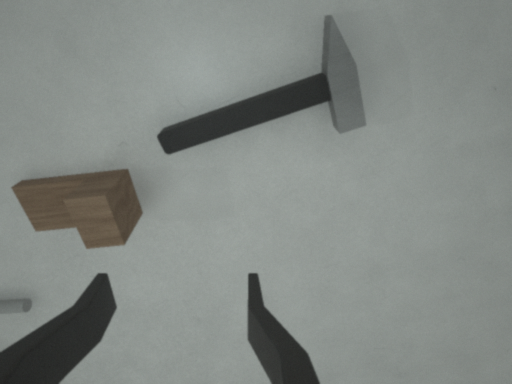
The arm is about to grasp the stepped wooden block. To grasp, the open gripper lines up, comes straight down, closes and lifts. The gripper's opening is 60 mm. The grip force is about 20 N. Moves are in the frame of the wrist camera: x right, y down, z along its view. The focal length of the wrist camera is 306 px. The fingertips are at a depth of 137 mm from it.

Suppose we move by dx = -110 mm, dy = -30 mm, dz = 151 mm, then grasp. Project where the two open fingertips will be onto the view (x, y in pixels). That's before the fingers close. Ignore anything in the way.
(70, 207) and (135, 207)

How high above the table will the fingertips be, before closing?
29 mm

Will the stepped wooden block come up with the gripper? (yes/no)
yes
